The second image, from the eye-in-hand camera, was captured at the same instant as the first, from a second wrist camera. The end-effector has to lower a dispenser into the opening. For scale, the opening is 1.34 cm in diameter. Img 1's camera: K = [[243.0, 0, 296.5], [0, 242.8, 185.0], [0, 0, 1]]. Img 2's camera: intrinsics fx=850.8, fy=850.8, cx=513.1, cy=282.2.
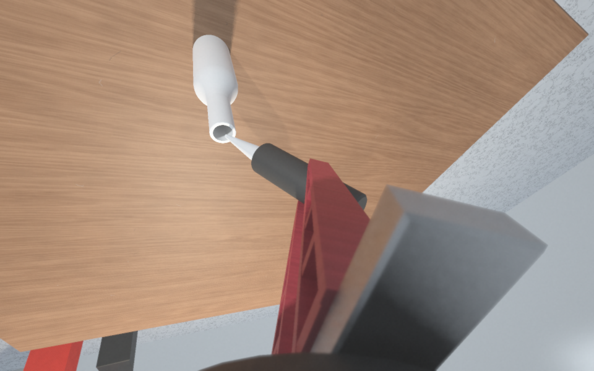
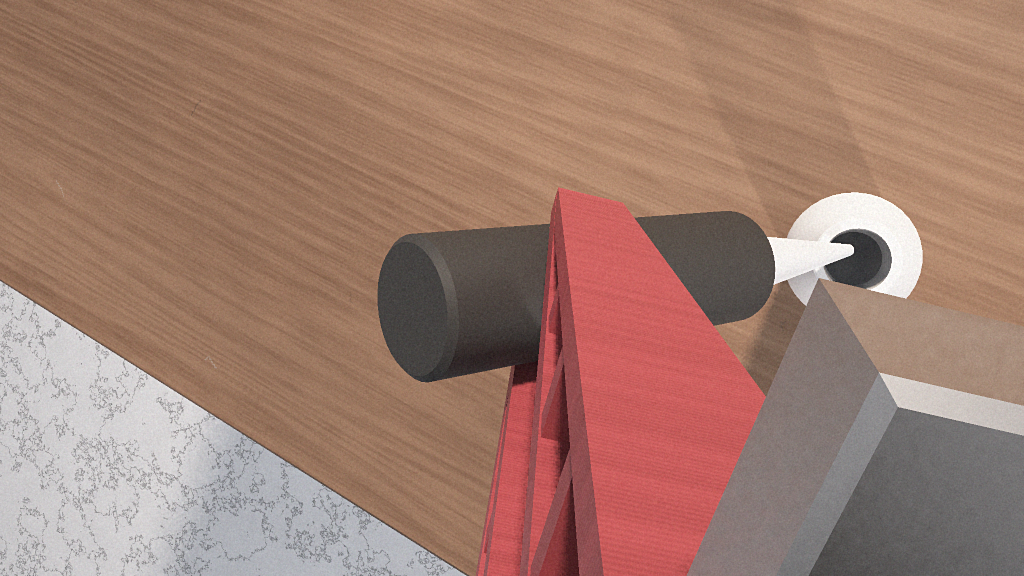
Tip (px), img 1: [226, 135]
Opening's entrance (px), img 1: [223, 133]
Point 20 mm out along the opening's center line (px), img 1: [225, 151]
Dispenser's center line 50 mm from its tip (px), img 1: [275, 165]
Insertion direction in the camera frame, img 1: [-0.28, -0.73, 0.62]
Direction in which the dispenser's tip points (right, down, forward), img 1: [-0.74, -0.45, 0.50]
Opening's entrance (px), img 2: [856, 260]
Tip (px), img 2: [848, 250]
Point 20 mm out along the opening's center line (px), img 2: [859, 261]
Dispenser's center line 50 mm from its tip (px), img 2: [689, 271]
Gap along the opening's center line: 0.8 mm
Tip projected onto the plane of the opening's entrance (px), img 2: [848, 250]
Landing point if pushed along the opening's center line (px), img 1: [226, 135]
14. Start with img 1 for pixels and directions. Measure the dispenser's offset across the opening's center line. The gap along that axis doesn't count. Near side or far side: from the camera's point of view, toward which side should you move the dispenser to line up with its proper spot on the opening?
Near side
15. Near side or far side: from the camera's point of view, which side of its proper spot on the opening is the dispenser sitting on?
Far side
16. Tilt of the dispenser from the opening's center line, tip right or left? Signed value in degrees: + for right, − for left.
-31
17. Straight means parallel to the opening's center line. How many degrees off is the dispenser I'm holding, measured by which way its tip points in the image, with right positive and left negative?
-31°
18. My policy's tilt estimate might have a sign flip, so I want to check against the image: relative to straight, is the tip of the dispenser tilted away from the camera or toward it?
The tip is tilted away from the camera.
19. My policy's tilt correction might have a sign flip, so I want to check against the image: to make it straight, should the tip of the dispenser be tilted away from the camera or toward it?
The tip should be tilted toward the camera.
